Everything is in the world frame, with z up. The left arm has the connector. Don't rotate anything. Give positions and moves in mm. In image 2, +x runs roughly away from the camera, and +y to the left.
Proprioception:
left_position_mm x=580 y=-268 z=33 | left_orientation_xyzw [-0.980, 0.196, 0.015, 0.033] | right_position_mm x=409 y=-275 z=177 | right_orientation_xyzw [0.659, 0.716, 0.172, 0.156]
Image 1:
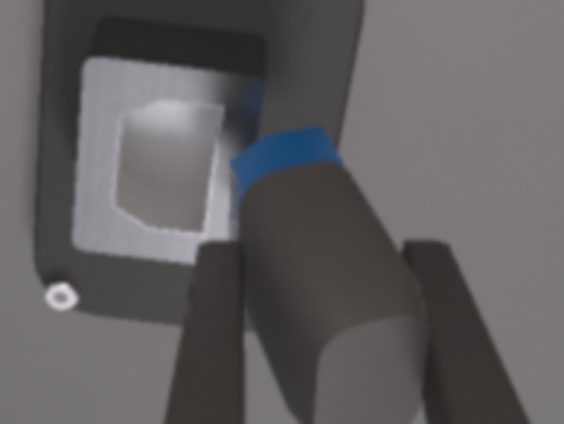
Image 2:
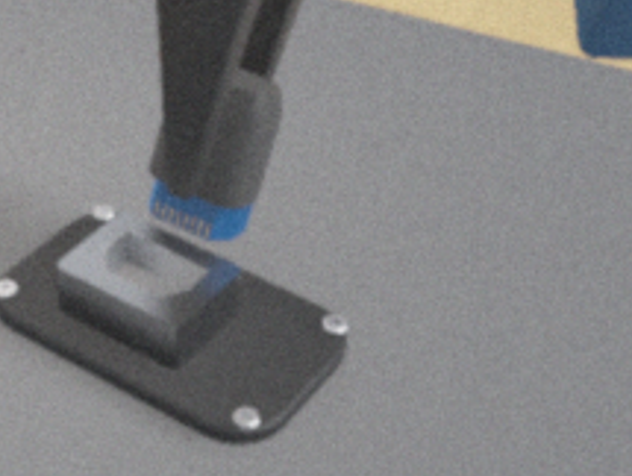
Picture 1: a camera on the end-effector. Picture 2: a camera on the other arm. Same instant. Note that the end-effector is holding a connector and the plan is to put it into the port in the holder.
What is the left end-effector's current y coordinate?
-268

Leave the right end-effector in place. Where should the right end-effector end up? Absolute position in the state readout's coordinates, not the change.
x=409 y=-275 z=177

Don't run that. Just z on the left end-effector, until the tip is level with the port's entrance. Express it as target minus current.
x=0 y=0 z=-3
